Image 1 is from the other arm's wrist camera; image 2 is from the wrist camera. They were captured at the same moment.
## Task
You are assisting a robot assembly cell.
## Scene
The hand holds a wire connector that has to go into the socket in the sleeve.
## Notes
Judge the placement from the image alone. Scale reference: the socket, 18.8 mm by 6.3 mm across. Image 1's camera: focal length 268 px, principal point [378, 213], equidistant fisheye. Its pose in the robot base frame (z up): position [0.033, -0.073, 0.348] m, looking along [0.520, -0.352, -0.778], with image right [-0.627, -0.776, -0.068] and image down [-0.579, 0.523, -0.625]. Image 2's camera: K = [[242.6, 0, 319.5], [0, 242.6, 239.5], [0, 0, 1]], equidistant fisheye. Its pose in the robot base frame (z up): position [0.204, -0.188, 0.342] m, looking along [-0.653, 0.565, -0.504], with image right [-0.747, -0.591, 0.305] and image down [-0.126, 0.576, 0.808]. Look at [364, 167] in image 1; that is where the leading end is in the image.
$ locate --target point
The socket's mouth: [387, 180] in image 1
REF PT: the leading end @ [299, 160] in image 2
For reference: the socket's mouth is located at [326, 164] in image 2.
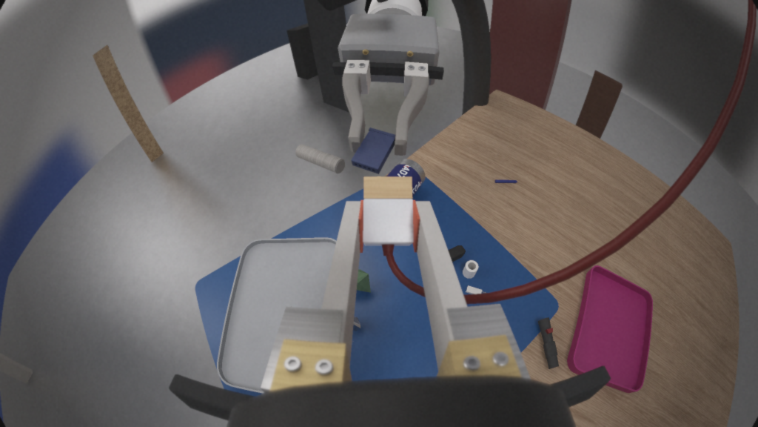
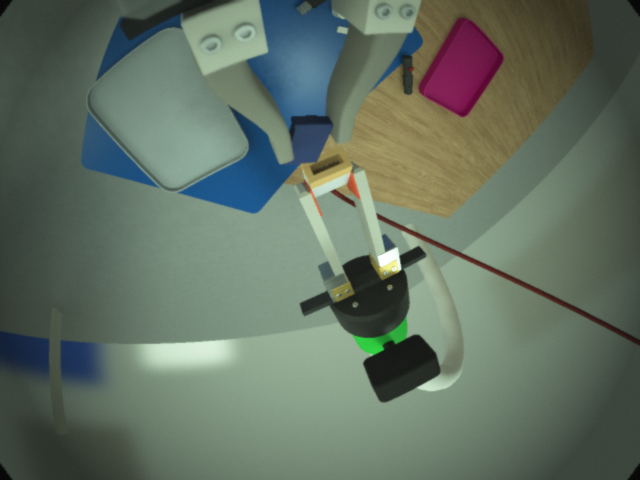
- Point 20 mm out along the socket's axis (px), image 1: [387, 149]
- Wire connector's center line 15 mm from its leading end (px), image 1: [375, 148]
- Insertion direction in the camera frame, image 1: [0.00, 0.98, -0.21]
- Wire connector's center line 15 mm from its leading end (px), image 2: [306, 140]
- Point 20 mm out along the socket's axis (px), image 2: [326, 149]
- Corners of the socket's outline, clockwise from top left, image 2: [309, 166], [339, 153], [344, 162], [313, 175]
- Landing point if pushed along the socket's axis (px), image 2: [301, 166]
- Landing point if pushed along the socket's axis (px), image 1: [364, 183]
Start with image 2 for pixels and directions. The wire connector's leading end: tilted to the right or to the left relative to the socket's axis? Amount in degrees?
20° left
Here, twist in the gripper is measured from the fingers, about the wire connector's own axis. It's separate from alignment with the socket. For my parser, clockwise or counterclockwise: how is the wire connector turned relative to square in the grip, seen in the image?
clockwise
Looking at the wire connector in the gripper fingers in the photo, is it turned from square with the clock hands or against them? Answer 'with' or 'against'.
with
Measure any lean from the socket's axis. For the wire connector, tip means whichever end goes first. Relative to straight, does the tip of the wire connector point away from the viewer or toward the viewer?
toward
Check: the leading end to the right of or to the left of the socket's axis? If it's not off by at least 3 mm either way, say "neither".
Left
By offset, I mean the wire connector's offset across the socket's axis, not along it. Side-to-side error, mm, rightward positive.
-14 mm
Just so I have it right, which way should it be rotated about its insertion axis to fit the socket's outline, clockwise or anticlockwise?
Anticlockwise
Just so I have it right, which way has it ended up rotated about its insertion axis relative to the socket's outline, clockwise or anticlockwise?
Clockwise
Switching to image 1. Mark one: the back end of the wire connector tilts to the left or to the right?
right
